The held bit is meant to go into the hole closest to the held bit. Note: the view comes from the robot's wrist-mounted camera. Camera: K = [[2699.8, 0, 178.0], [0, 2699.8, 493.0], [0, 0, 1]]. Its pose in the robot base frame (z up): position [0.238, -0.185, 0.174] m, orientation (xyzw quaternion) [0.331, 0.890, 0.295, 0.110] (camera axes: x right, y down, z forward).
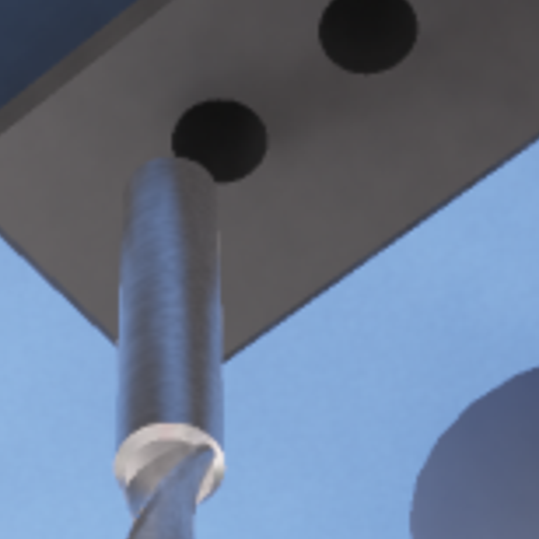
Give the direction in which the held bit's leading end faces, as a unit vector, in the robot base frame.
[0.00, 0.00, -1.00]

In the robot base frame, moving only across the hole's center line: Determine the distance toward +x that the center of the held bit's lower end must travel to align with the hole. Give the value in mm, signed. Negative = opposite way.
-2.2

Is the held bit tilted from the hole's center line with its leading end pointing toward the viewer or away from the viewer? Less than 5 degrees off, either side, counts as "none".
none

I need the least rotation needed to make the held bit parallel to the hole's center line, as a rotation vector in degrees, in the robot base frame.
[0, 0, 0]

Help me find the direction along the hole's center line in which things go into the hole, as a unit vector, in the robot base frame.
[0.00, 0.00, -1.00]

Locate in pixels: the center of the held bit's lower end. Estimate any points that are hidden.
(170, 193)

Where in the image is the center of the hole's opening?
(219, 141)

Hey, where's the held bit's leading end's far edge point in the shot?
(171, 226)

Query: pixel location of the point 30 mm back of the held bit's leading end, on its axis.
(169, 492)

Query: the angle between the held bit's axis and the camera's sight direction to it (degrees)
30 degrees

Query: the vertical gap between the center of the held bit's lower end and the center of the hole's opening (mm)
6.6 mm

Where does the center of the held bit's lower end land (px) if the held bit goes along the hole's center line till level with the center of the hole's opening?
(171, 139)
